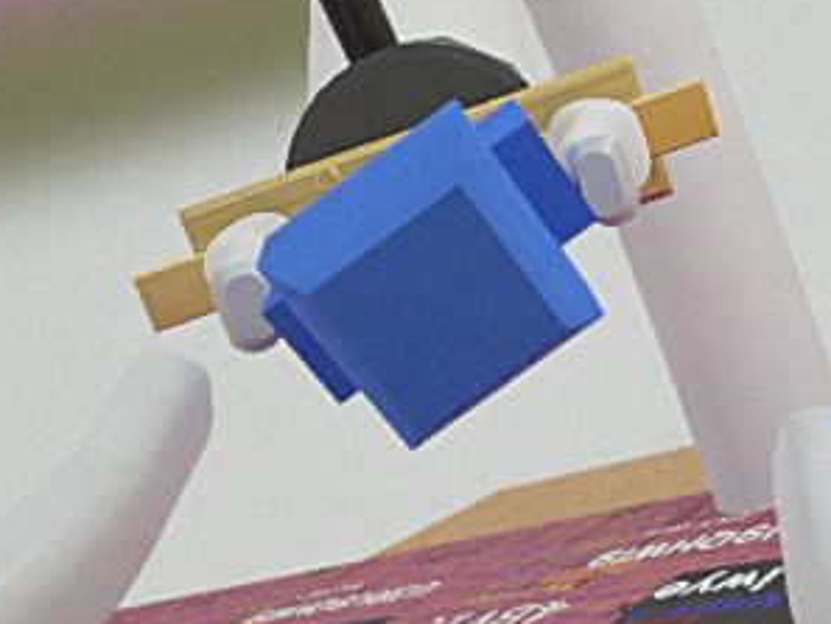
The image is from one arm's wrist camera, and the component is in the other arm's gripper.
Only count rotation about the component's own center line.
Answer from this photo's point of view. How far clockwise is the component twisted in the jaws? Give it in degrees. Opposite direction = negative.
-17

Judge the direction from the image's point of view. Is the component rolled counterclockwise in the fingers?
Yes

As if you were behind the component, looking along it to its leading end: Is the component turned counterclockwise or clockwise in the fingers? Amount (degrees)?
17° clockwise

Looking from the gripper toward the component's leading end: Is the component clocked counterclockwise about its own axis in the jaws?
No
